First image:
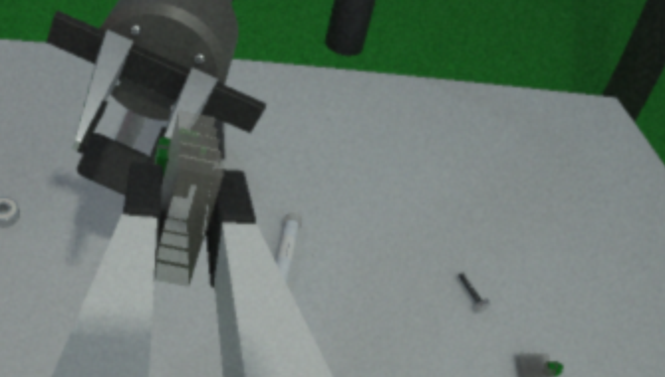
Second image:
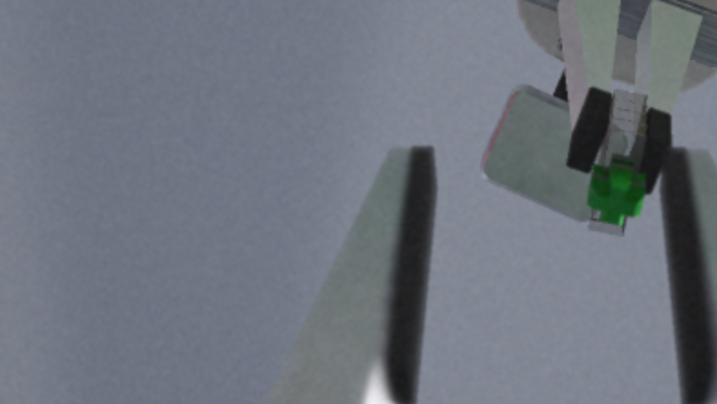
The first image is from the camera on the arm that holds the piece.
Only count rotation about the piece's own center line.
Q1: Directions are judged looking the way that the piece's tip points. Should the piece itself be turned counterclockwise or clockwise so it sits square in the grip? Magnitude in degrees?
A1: counterclockwise, 9°
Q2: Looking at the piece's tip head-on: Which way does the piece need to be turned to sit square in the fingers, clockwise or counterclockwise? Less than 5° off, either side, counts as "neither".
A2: clockwise
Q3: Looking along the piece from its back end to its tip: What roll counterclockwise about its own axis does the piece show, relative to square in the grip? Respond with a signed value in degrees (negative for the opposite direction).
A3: -9
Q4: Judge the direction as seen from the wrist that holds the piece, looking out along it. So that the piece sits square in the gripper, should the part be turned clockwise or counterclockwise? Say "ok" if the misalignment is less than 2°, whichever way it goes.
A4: counterclockwise
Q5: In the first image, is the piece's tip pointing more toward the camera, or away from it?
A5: away
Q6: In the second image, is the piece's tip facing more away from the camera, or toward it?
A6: toward
